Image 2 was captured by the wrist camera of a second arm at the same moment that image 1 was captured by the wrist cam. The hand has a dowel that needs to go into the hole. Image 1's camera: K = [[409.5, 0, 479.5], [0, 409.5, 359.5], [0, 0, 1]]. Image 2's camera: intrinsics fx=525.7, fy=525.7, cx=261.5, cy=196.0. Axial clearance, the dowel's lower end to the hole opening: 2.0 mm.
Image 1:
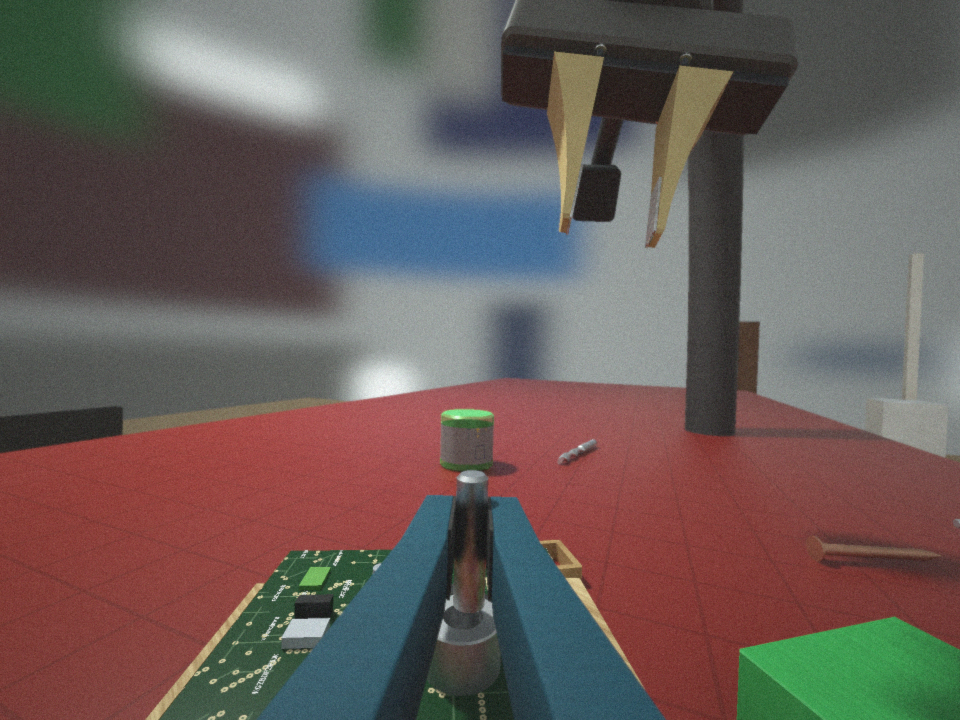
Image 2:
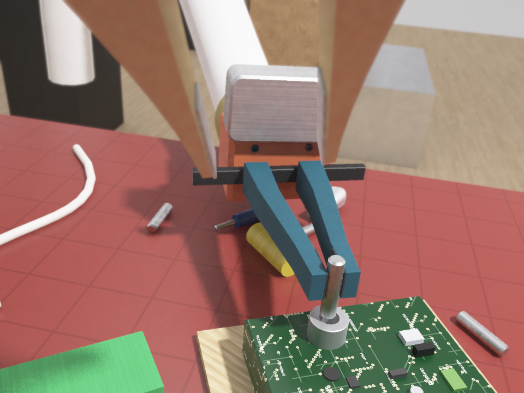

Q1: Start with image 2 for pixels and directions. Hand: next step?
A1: Shift the dowel 1 mm right and 1 mm away from the camera. Then push it straight in.
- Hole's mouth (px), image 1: (462, 616)
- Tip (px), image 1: (468, 607)
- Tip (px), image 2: (327, 314)
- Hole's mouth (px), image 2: (329, 317)
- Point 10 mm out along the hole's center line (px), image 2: (332, 300)
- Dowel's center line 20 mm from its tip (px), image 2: (333, 281)
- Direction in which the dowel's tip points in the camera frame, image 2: [-0.07, 0.87, 0.49]
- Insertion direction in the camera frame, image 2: [-0.07, 0.87, 0.49]
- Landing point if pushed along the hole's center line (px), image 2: (326, 318)
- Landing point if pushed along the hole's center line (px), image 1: (468, 615)
